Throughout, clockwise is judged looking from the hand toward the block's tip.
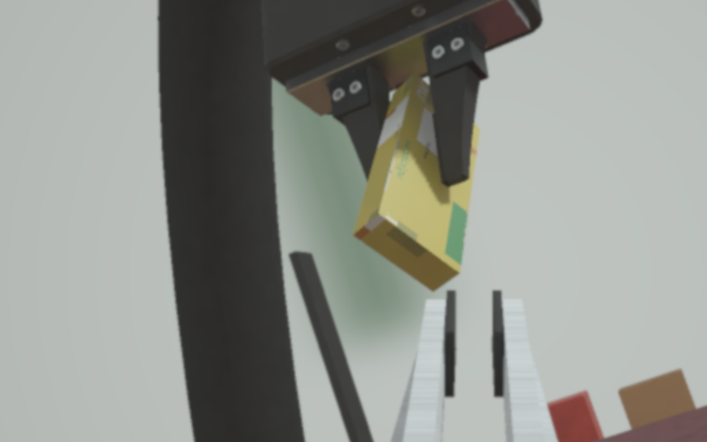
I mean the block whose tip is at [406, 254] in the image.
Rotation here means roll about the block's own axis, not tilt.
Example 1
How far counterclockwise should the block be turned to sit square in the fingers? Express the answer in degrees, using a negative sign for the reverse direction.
+20
